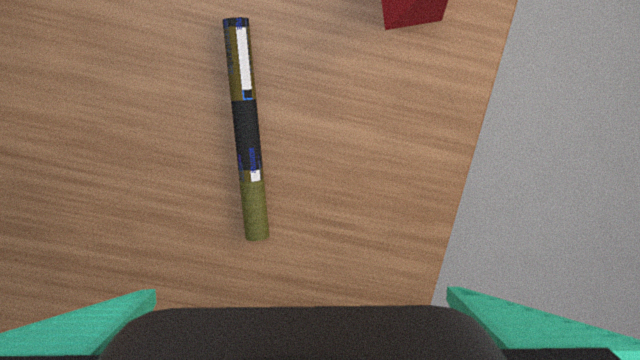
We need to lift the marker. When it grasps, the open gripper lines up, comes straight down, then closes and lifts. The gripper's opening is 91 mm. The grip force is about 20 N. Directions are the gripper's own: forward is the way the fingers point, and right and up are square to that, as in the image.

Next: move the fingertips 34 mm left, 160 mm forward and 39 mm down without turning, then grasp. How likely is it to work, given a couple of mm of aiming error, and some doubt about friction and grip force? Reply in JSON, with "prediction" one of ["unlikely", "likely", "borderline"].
{"prediction": "unlikely"}

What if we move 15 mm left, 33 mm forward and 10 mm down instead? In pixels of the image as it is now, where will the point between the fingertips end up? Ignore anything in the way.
(263, 281)

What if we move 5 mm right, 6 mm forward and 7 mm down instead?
(317, 306)

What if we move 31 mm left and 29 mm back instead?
(180, 346)

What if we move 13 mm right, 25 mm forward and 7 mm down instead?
(337, 282)
